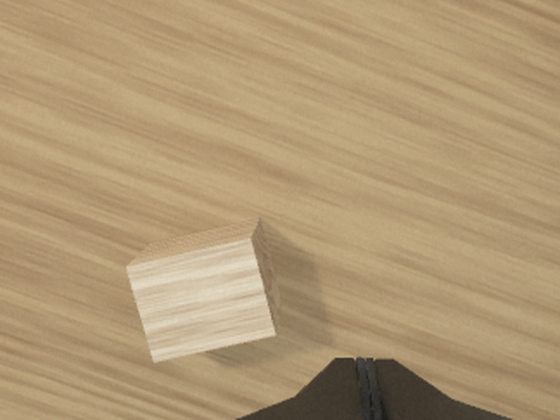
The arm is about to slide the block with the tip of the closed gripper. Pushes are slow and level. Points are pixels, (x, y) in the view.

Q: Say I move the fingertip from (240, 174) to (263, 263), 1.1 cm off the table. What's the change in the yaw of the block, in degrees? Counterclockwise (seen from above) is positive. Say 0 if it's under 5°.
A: -39
